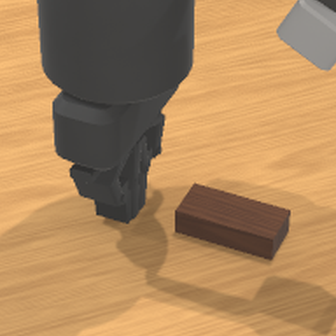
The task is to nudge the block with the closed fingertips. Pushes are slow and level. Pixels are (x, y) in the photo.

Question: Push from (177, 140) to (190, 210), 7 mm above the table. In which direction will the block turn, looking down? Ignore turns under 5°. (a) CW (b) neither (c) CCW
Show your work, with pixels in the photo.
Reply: In the photo, it goes mostly down.
The center of mass is at (232, 221).
The push's line passes left of the center of mass.
Pushing down, left of the center of mass, turns it counterclockwise.
Answer: c
